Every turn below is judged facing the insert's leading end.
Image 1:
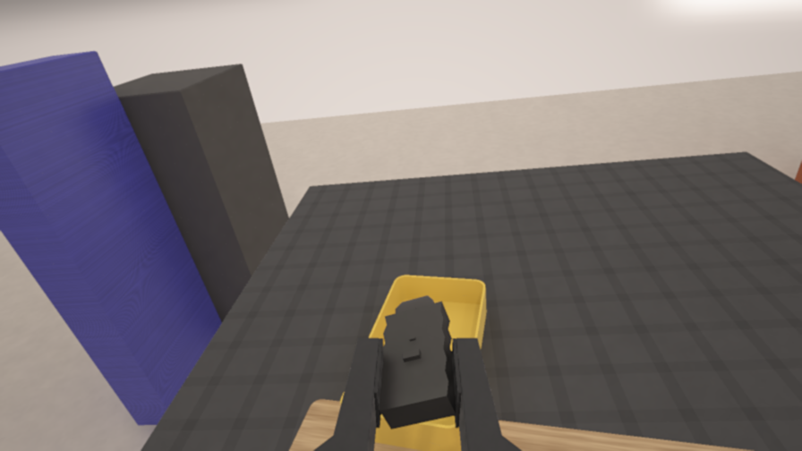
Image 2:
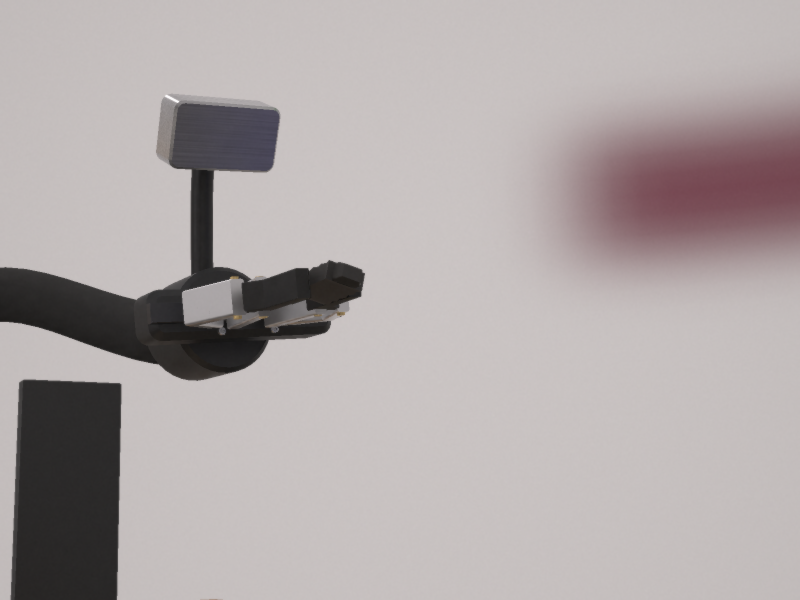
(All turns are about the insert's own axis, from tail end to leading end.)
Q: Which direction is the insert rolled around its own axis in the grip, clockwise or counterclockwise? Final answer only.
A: Clockwise
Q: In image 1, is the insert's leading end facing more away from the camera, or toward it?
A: Away
